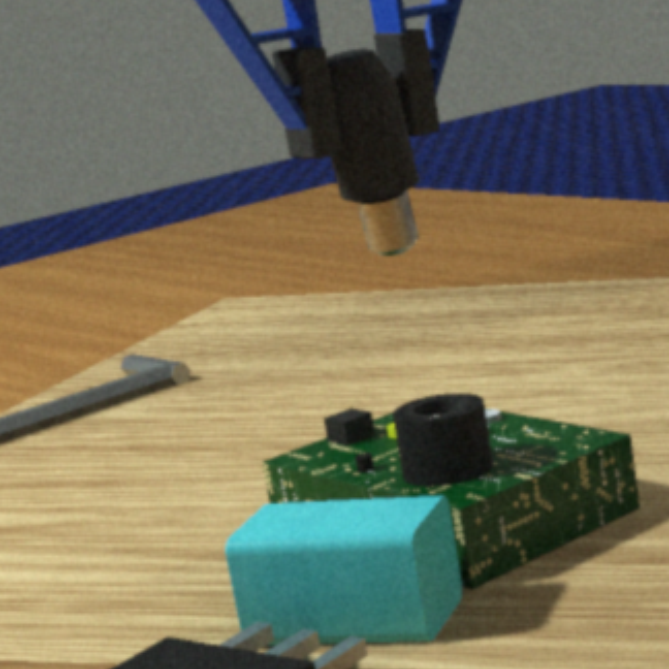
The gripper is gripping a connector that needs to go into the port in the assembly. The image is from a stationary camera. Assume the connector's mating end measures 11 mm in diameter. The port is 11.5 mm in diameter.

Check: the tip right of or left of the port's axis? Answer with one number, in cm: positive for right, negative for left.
-0.37
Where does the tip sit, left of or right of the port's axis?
left
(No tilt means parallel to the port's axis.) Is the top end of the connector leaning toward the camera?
Yes
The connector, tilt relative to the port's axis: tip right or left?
right
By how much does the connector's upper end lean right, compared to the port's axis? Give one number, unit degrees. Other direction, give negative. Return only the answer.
-5
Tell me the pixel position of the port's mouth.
[438, 407]
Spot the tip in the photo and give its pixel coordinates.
[395, 249]
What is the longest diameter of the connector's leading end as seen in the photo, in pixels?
36 px
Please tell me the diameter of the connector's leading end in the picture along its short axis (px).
12 px
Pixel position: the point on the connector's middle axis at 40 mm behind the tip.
[349, 67]
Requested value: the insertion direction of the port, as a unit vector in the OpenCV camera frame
[0.11, 0.95, 0.29]
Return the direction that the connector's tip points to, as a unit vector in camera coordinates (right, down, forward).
[0.17, 0.89, 0.42]
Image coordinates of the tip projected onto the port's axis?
[412, 243]
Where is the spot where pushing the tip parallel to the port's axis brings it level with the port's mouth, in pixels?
[422, 413]
